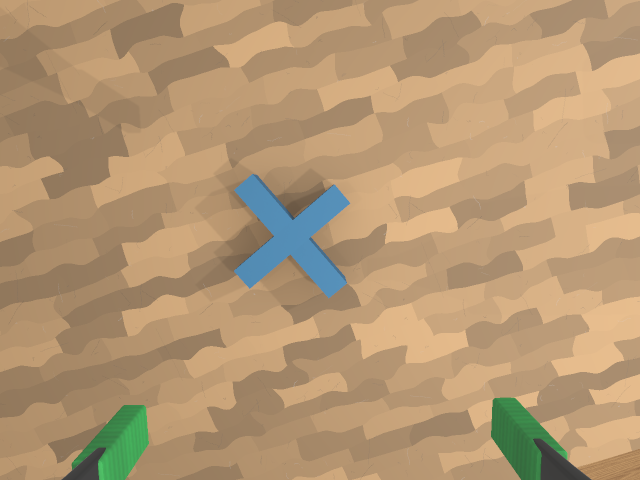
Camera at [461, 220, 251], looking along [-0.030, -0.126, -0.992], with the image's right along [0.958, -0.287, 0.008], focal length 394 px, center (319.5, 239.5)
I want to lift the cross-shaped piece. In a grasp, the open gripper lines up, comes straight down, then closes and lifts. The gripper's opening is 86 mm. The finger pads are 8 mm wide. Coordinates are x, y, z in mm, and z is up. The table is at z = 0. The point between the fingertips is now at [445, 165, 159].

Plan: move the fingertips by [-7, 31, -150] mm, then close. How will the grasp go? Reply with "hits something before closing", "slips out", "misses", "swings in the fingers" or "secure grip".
secure grip

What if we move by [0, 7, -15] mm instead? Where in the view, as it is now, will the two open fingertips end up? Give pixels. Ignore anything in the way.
[162, 371] and [462, 365]

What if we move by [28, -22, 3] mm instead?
[278, 479] and [624, 472]

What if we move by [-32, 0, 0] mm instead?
[27, 459] and [367, 452]

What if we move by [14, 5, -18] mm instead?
[215, 359] and [507, 354]

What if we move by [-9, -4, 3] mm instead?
[111, 456] and [463, 449]

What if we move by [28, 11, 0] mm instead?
[241, 351] and [591, 345]
